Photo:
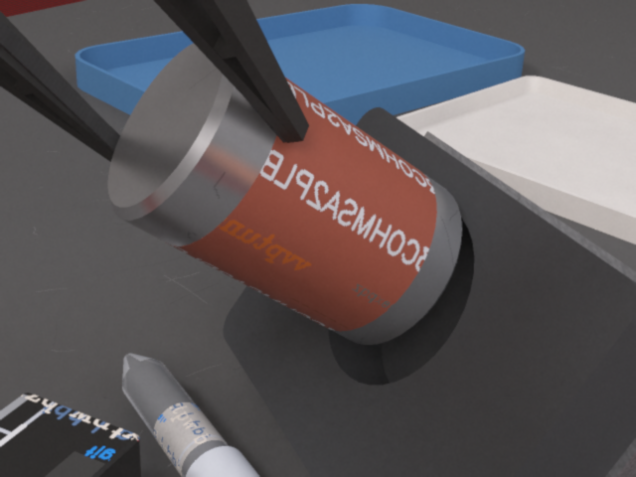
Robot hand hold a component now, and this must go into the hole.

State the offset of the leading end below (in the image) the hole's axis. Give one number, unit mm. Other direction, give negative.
-5.8
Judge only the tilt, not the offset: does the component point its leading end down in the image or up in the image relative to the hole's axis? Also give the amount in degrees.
Down, 2 degrees
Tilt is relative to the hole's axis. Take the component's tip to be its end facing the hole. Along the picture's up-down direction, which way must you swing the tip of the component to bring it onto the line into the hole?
Upward
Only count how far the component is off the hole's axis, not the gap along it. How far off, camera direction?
2.5 mm too far from the camera.
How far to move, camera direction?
2.5 mm toward the camera.
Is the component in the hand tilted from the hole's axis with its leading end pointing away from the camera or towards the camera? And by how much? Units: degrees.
Towards, 3 degrees
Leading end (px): (398, 265)
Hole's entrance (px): (396, 290)
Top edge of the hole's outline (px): (443, 204)
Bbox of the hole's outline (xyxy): [328, 200, 474, 385]
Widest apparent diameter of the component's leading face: 161 px
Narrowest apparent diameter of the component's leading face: 97 px
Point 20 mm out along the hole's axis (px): (339, 259)
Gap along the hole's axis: 1.3 mm
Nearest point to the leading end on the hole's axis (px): (393, 288)
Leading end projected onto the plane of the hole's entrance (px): (401, 266)
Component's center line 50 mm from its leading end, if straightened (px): (244, 179)
